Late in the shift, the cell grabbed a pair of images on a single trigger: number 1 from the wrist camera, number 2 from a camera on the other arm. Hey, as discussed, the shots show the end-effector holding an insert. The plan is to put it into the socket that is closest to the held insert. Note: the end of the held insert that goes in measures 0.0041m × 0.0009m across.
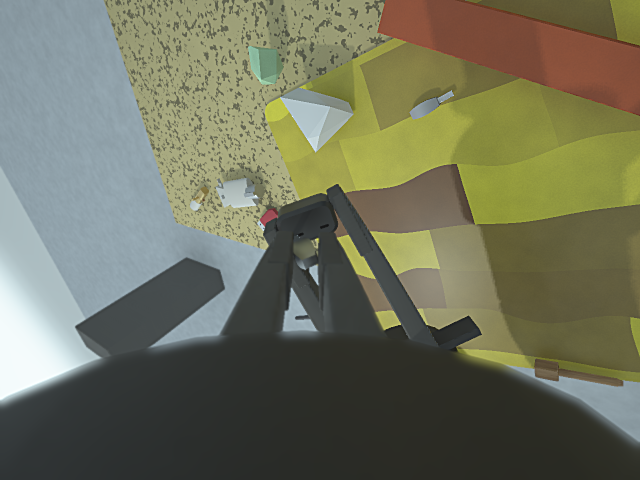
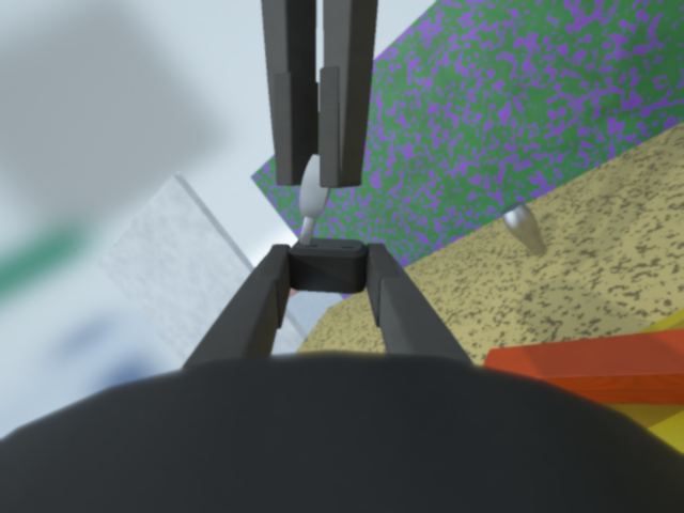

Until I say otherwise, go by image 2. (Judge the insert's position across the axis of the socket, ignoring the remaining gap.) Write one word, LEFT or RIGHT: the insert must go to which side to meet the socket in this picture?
RIGHT
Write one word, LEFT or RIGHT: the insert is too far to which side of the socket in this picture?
LEFT
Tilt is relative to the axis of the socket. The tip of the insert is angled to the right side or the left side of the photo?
It is angled to the left side.
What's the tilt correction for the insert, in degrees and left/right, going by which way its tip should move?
12° right
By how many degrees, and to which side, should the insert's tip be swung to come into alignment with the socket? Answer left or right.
12 degrees, right
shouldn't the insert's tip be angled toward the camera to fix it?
yes
